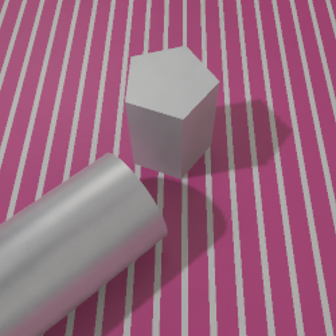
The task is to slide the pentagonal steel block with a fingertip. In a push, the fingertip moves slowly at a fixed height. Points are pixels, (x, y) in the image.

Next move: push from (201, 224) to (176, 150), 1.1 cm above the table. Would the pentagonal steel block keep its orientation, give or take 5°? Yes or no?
Yes
